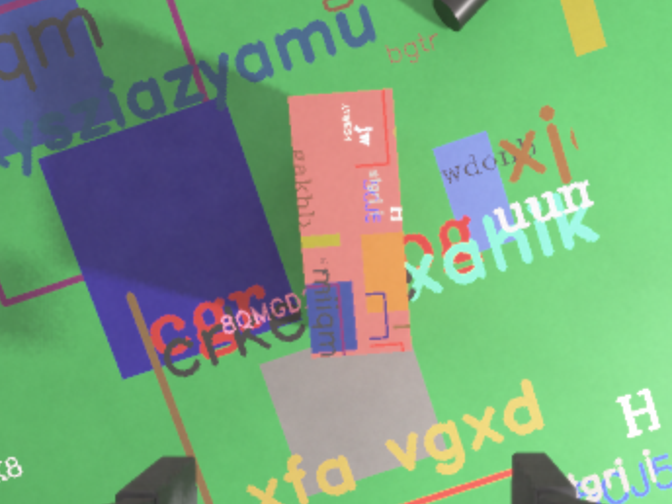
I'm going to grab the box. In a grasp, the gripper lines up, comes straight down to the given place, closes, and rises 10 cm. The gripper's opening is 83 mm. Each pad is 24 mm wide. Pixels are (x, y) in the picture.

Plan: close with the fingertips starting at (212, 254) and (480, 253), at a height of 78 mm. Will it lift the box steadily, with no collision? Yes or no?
No
